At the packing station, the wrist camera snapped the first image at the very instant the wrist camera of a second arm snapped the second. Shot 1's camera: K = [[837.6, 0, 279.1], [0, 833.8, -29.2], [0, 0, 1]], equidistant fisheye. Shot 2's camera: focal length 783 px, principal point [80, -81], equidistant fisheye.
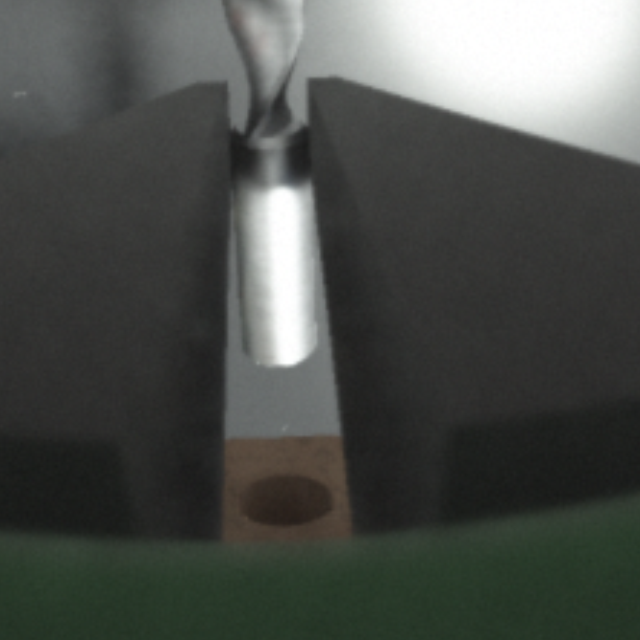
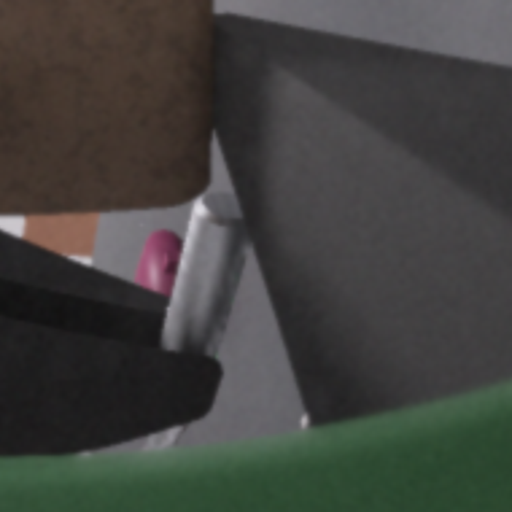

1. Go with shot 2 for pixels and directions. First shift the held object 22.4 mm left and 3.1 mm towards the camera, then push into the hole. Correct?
Not yet. Swing the held object's back end 10.0° right, pivoting on its leading end. Then make that move, and push it straight in.
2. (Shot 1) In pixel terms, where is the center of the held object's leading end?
[278, 349]
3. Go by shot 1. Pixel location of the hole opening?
[285, 494]
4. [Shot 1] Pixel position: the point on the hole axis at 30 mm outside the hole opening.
[276, 300]
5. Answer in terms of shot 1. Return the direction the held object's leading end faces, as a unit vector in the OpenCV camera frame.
[0.04, 0.98, 0.18]
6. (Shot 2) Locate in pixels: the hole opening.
[93, 153]
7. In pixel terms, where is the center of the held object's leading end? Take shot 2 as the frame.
[227, 205]
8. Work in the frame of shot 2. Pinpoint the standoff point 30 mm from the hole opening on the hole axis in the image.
[98, 296]
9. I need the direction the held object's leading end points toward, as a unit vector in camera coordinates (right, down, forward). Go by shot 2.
[0.14, -0.97, -0.18]
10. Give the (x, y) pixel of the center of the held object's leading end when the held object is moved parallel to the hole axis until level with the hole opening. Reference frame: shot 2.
[230, 143]
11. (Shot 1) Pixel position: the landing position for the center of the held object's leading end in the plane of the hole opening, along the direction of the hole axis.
[281, 414]
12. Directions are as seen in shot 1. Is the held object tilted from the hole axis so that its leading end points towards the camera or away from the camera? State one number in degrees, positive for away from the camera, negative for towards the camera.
10.1
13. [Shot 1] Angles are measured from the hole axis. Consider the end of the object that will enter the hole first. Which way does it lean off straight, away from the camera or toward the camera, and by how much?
Away from the camera, 10.1°
